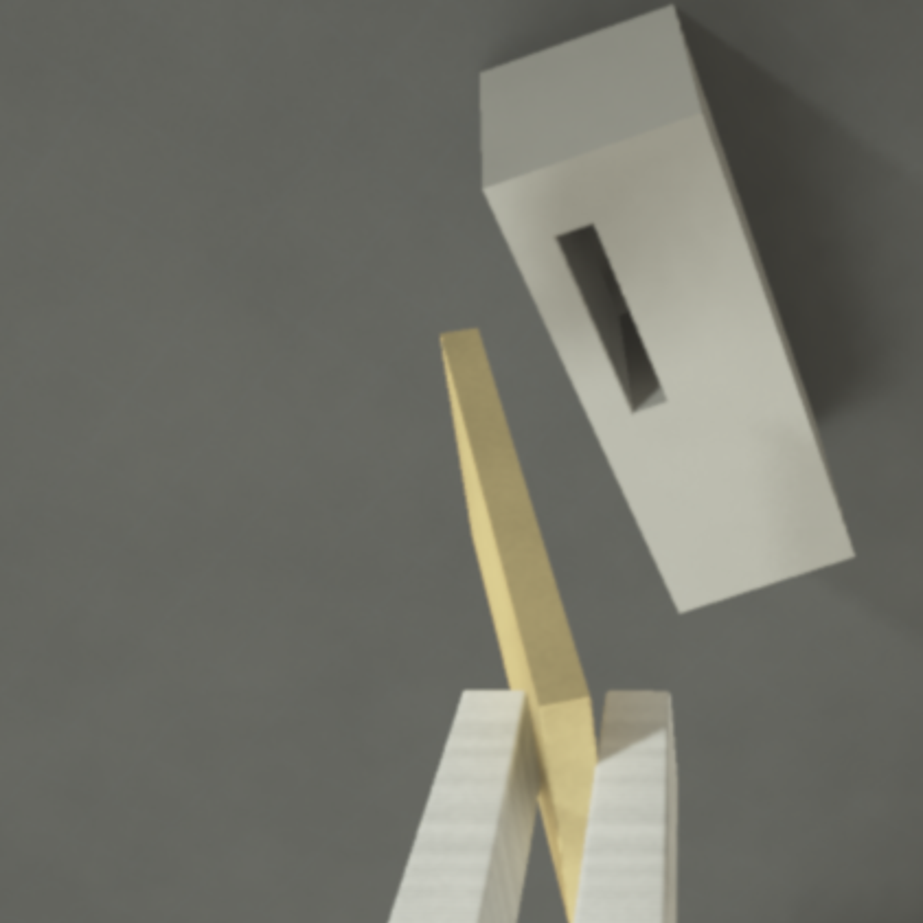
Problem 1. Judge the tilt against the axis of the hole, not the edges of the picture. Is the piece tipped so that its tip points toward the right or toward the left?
Its tip points toward the left.
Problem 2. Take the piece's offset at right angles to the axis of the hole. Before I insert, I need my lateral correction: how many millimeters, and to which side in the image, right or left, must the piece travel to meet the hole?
20.4 mm, right
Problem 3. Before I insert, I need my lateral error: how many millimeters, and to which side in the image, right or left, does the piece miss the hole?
20.4 mm, left
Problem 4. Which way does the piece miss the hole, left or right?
left
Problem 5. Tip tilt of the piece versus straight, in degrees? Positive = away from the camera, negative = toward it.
+3°
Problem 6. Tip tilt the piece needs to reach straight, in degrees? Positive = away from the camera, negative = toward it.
-3°
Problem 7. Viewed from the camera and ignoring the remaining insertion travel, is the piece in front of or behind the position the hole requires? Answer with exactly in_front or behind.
in_front
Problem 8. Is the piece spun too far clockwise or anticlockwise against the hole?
clockwise
